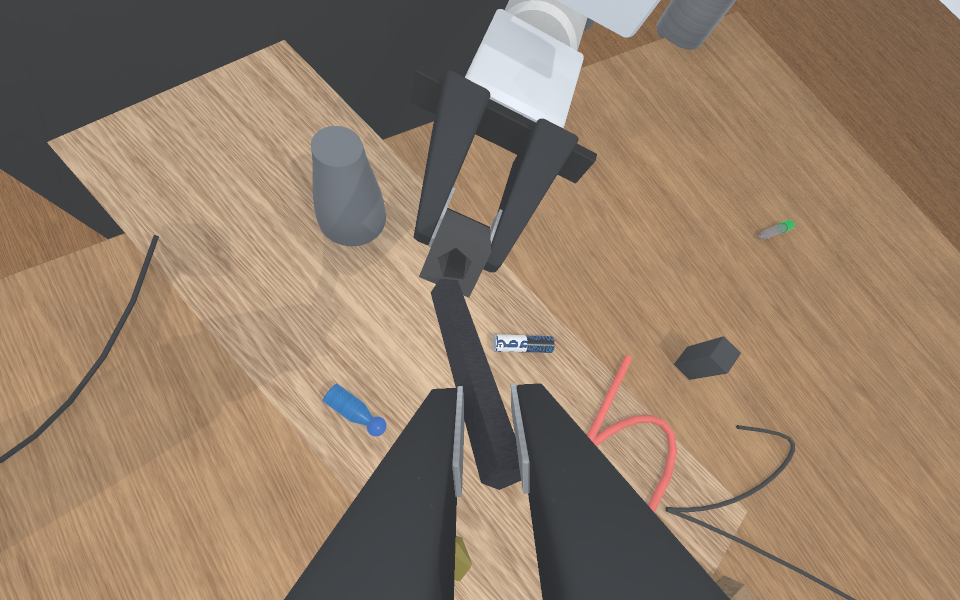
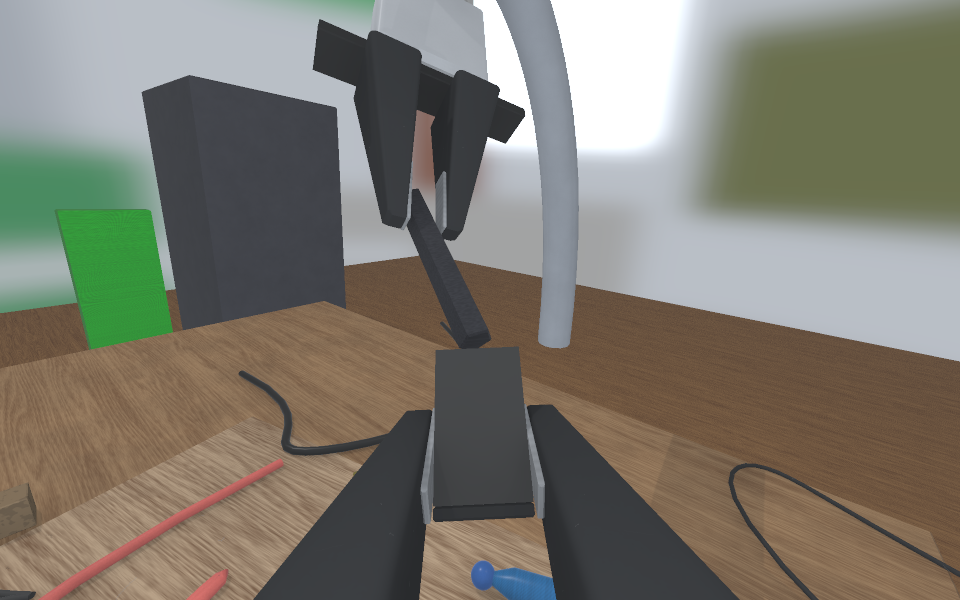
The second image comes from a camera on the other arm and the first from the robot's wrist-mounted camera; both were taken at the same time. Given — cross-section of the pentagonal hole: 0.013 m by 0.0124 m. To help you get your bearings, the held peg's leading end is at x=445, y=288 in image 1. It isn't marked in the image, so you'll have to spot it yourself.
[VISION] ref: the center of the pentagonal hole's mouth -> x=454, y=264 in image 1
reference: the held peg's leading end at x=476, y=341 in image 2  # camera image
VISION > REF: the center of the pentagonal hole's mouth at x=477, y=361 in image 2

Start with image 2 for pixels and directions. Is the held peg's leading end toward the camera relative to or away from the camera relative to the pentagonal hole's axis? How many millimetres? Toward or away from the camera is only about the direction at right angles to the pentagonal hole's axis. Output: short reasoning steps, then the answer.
Image 2: tip at x=476, y=341, pentagonal hole at x=477, y=361
Image 1: tip at x=445, y=288, pentagonal hole at x=454, y=264
Let g be the gap along the axis, d the offset away from image 2's camera, and s the offset to the right in image 2
s ≈ 0.0 mm
In image 2 it looks 6.2 mm out along the axis: 0.94 g - 0.33 d = 6.2
In image 1 it looks 9.4 mm out along the axis: 0.35 g + 0.92 d - 0.19 s = 9.4
Solving: g = 9.0 mm, d = 6.8 mm
Answer: away, 6.8 mm
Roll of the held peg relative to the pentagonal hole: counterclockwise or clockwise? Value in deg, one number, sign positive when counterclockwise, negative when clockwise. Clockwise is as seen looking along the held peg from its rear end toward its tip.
27
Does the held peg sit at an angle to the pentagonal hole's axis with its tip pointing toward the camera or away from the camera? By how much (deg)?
toward, 7°
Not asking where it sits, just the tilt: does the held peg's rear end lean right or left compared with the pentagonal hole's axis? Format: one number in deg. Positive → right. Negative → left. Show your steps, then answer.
Tip at x=476, y=341
50 mm back along its center line: x=427, y=235
If it were straight, that would be at x=471, y=217
The difference has a component of 45.5 px left
At about 2.65 px/mm, that's 45.5 / 2.65 = 17.2 mm
Its rear end leans asin(17.2 / 50) = 20° that way, so its tip points right
Answer: -20
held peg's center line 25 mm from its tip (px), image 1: x=460, y=334
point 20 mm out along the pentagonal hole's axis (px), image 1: x=450, y=285
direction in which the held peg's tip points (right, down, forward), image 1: [-0.26, -0.62, 0.74]
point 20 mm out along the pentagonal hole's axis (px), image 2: x=475, y=300
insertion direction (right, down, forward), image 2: [0.04, 0.88, -0.48]
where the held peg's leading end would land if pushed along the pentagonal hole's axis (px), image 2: x=478, y=369
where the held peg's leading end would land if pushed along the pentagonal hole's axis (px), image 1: x=447, y=279
